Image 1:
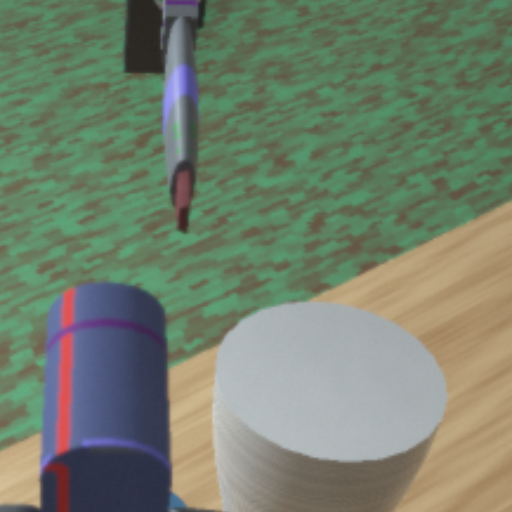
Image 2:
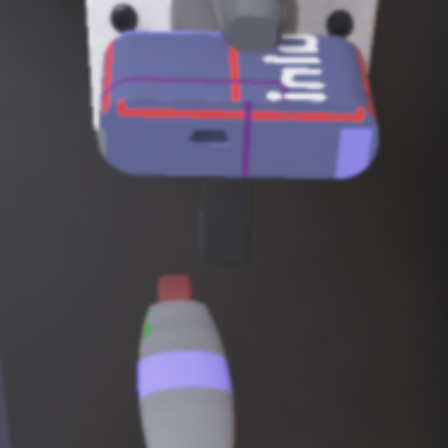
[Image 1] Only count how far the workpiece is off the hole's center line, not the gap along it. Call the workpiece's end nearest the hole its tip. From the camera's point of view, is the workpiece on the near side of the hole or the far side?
The near side.

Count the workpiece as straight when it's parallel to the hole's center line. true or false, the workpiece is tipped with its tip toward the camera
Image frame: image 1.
true

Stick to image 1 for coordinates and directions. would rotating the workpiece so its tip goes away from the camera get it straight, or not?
yes

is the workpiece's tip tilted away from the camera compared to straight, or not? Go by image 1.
no

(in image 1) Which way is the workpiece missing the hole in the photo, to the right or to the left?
It's missing it to the right.

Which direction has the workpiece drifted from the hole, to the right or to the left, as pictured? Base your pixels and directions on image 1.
It has drifted to the right.

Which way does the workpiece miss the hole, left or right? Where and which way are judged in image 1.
right
